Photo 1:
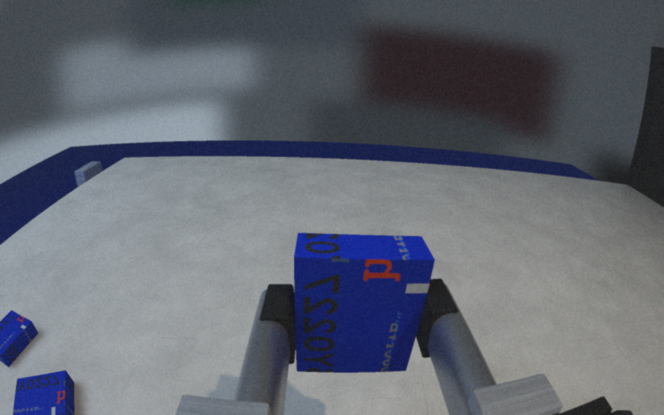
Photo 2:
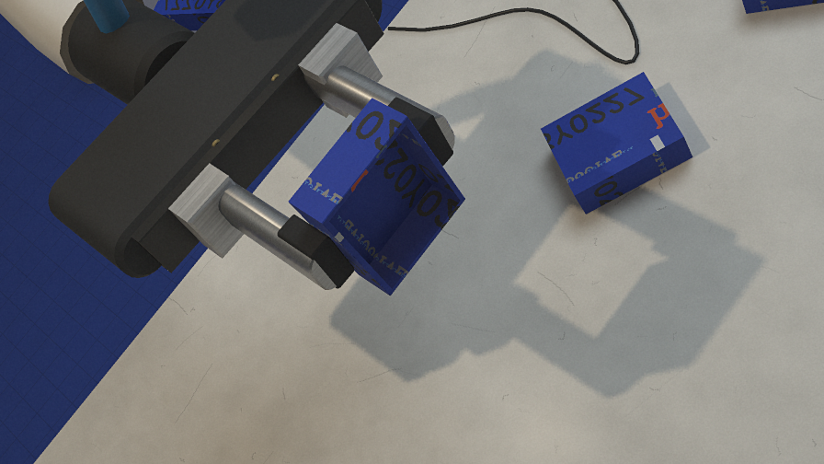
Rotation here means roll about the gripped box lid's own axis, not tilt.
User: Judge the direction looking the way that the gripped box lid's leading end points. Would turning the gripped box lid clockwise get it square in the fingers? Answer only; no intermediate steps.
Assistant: no
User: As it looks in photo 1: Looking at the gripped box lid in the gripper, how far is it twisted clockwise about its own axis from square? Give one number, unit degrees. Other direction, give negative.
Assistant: +3
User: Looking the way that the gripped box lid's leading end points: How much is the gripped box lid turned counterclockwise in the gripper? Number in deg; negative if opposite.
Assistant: -3
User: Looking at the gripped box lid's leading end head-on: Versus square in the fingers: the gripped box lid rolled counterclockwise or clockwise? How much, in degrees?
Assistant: counterclockwise, 3 degrees
